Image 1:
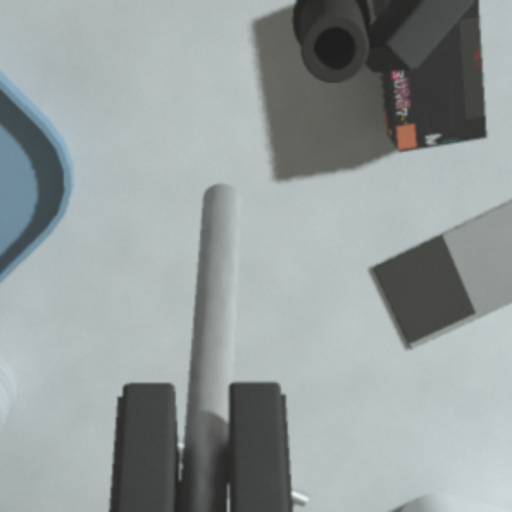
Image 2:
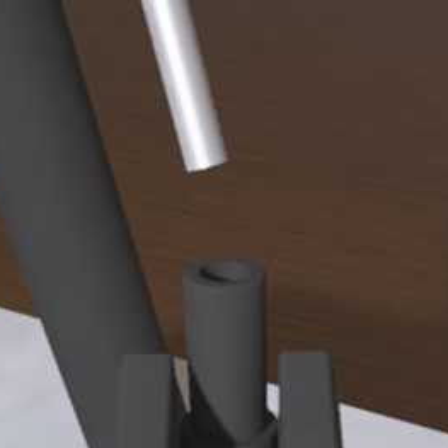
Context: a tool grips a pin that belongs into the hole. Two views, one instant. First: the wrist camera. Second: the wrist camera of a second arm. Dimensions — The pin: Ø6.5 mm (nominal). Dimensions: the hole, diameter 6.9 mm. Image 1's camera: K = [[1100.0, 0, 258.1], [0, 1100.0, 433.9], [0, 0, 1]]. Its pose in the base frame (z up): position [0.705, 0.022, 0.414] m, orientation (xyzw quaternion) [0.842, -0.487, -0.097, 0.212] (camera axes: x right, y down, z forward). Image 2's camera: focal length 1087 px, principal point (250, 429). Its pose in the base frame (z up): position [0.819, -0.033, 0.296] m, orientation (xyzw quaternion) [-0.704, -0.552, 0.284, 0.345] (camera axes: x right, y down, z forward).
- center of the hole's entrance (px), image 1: (334, 49)
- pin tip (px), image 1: (221, 199)
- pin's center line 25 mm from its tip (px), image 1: (215, 299)
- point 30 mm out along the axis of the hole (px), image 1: (340, 95)
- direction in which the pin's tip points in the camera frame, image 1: [0.02, -0.77, 0.64]
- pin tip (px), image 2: (207, 165)
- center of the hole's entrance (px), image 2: (224, 271)
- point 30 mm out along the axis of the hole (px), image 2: (217, 34)
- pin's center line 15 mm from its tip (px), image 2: (181, 66)
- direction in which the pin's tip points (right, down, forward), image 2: [0.25, 0.92, 0.29]
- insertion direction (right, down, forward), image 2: [0.02, 0.86, 0.51]
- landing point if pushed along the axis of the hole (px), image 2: (208, 197)
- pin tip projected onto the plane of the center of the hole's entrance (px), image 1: (223, 189)
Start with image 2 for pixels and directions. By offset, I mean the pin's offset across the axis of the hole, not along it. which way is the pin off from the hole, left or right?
left
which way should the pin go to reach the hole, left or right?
right
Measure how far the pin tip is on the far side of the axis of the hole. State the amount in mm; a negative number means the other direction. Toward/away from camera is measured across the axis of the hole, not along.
30.1
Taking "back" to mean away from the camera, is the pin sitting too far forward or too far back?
too far back
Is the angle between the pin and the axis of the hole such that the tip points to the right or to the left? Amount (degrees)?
13° right
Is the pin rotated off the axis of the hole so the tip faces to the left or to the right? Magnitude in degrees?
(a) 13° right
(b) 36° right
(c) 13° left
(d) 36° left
a
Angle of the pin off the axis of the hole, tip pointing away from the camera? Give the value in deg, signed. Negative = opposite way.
-14
